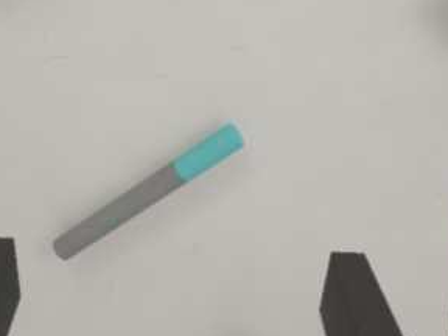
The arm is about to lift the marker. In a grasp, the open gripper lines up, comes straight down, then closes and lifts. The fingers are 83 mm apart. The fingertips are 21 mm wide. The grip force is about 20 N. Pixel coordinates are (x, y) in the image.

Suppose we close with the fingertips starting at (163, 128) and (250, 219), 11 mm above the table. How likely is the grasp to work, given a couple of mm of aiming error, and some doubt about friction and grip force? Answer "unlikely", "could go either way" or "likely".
could go either way
